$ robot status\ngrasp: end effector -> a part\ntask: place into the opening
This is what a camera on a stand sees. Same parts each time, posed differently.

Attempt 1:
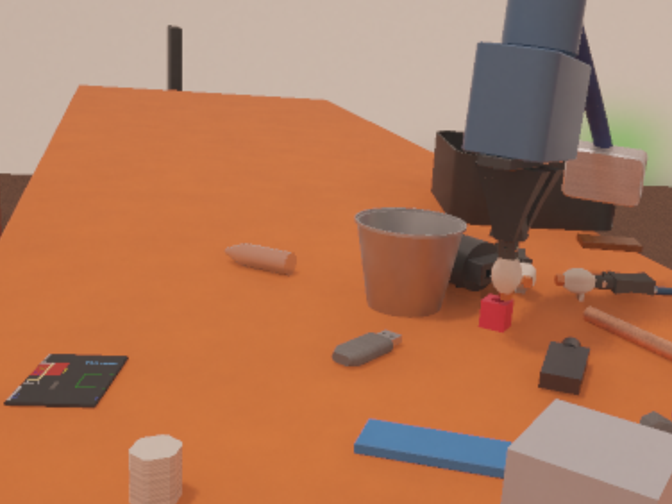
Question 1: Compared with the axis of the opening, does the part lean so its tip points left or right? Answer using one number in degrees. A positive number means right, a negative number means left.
3
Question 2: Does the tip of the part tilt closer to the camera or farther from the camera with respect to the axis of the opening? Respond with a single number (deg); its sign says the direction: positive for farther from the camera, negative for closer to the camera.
7
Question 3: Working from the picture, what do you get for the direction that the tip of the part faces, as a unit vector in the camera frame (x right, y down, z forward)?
[-0.03, 0.93, 0.36]

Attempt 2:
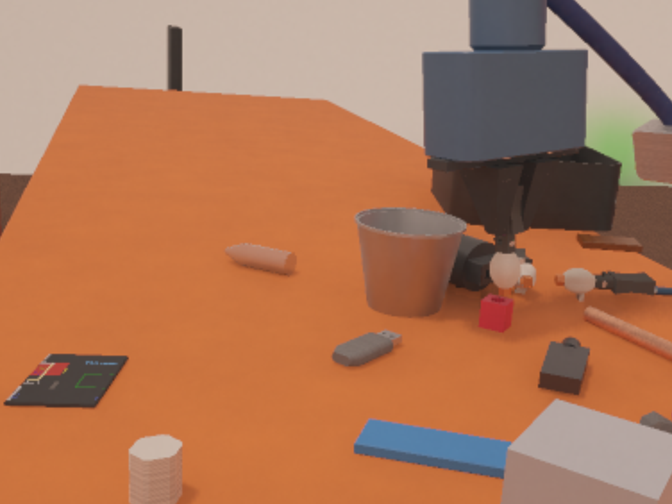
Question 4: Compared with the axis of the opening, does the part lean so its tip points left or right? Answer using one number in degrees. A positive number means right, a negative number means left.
6
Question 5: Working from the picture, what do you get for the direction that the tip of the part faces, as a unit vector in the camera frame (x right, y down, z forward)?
[0.01, 0.97, 0.24]

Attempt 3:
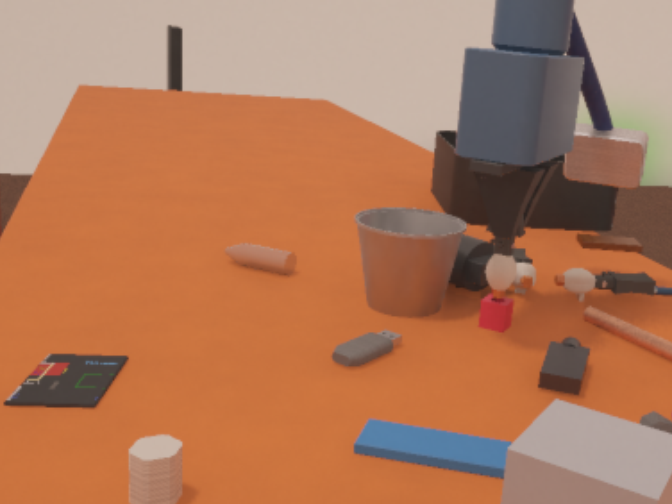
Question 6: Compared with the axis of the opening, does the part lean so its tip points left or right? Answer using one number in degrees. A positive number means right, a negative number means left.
0
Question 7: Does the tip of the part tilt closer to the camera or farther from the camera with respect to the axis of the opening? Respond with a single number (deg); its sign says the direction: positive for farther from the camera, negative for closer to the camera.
0
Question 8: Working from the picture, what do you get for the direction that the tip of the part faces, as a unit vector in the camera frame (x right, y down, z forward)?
[-0.10, 0.96, 0.25]

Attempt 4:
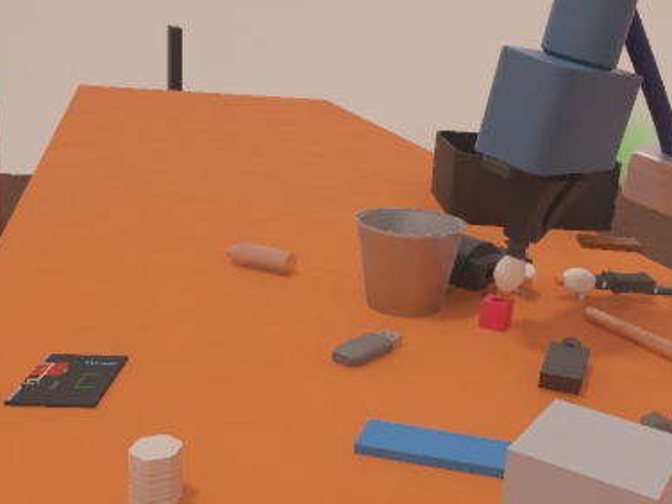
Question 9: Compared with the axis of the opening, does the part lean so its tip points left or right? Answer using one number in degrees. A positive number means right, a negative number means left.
-9
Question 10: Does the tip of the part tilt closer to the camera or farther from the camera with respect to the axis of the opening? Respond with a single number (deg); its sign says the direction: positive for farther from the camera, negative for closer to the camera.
3
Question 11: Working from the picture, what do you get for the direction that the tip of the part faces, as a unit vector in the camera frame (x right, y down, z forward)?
[-0.25, 0.92, 0.31]

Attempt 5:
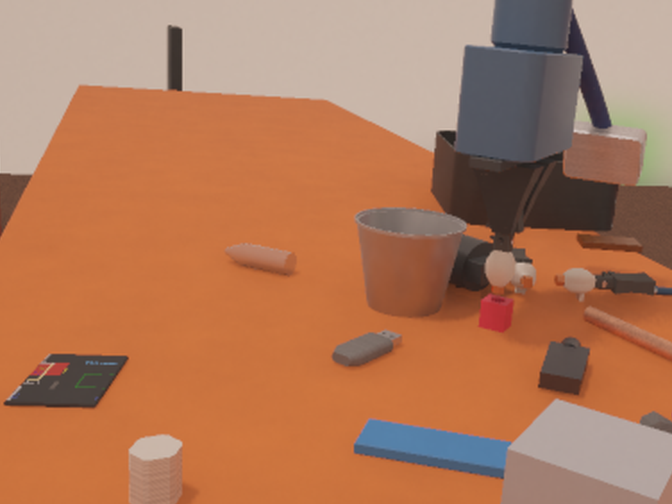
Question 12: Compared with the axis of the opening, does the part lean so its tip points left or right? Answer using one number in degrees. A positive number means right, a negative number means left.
0
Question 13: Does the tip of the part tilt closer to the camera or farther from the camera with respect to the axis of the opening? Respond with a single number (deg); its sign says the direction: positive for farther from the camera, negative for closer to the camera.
0
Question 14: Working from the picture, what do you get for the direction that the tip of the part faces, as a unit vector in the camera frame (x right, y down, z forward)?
[-0.10, 0.96, 0.25]

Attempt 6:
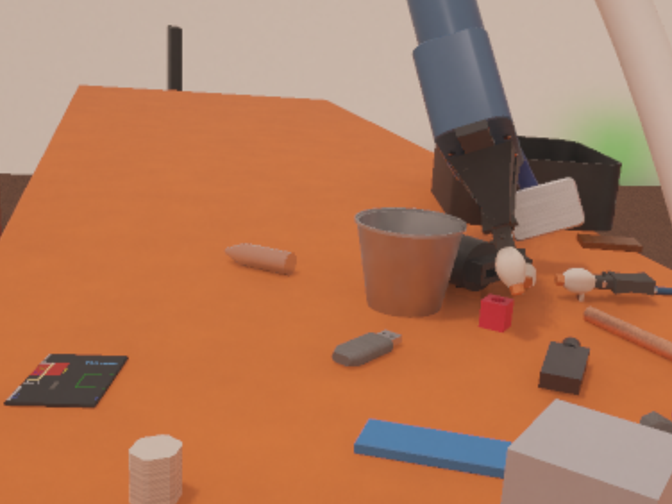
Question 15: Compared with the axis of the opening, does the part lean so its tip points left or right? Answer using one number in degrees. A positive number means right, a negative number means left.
21
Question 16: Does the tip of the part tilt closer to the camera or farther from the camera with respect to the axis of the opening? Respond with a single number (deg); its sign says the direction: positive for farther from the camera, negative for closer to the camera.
-28
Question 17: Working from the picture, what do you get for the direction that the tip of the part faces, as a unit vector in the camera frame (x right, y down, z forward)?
[0.24, 0.94, -0.24]

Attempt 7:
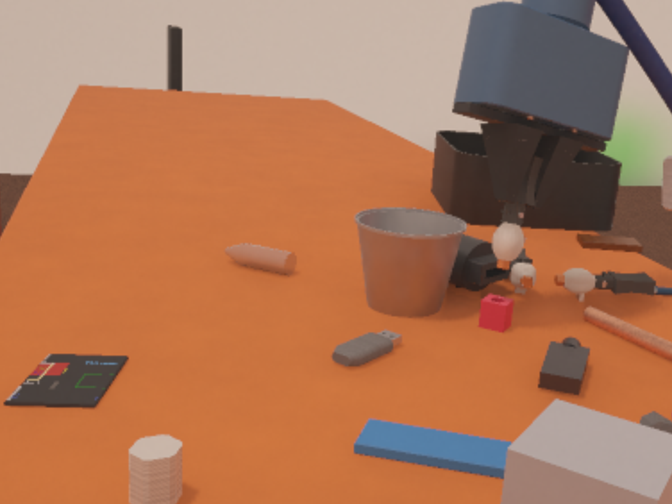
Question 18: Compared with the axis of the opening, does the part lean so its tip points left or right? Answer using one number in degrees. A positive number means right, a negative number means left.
-5
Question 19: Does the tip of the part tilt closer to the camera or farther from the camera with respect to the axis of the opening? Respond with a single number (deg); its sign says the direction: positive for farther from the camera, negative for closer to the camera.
-13
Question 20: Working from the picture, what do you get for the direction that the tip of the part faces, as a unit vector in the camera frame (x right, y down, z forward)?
[-0.19, 0.98, 0.02]

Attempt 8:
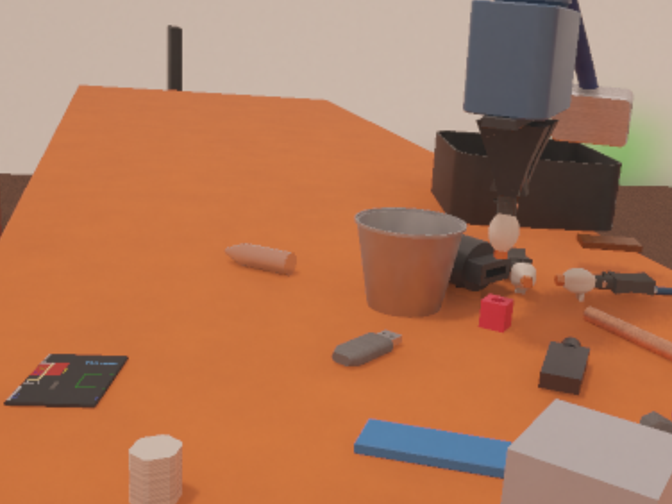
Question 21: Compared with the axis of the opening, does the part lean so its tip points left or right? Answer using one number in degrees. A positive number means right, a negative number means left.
-1
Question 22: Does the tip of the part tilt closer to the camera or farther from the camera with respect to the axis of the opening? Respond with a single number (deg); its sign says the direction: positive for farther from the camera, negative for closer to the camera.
-1
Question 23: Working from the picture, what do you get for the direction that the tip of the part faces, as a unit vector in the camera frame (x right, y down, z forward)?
[-0.12, 0.97, 0.23]
